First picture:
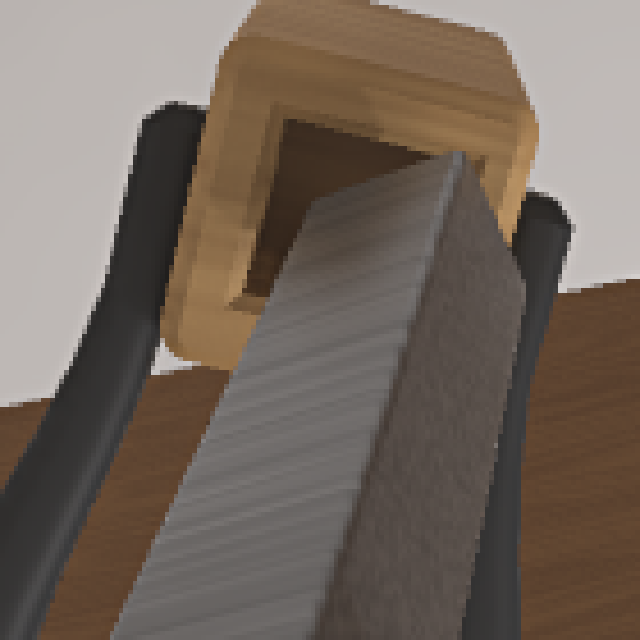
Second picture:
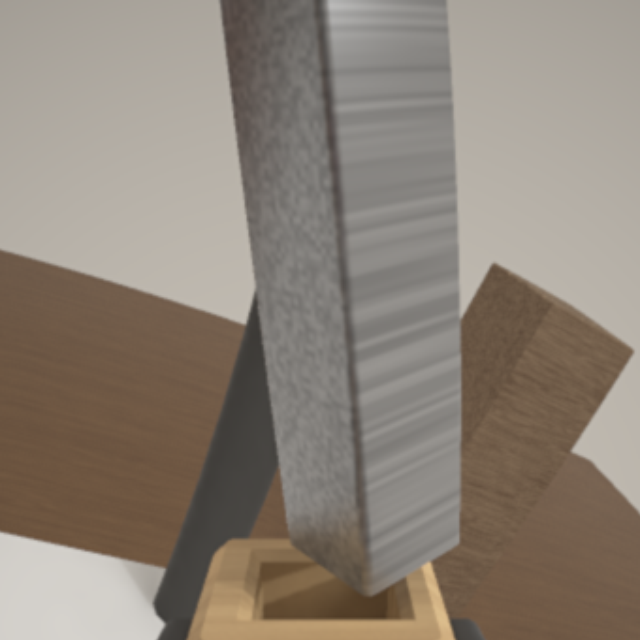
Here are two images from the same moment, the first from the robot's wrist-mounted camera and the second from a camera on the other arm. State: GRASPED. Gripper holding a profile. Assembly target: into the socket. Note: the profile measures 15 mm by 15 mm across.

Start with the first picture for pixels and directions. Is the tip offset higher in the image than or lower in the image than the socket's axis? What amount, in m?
Lower, 0.0002 m
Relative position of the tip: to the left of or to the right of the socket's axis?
Right
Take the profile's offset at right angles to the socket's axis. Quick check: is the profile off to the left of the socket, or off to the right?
It's off to the right.
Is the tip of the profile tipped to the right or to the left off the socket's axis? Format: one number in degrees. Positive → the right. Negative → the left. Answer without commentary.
8
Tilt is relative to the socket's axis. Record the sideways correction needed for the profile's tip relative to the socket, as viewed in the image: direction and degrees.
Left, 8°
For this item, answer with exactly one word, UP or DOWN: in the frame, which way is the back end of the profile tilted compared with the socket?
DOWN
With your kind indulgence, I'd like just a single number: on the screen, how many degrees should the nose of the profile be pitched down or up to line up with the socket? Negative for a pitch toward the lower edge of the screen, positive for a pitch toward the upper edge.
-11°
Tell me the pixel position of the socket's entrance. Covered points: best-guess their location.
(353, 232)
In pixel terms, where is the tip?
(419, 249)
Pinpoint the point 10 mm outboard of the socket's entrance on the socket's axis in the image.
(350, 260)
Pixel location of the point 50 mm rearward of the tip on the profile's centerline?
(312, 578)
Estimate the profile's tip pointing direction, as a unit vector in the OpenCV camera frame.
[0.25, -0.56, 0.79]
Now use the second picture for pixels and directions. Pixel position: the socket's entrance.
(325, 580)
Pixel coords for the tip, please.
(373, 541)
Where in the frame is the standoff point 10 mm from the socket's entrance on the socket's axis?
(325, 502)
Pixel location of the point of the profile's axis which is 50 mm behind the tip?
(341, 96)
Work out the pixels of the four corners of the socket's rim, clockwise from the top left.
(260, 552), (389, 552), (402, 614), (249, 614)
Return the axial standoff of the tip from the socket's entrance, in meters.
0.0047 m
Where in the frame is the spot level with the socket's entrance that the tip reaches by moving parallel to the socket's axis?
(372, 577)
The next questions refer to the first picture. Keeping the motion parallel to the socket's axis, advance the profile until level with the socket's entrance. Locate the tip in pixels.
(418, 236)
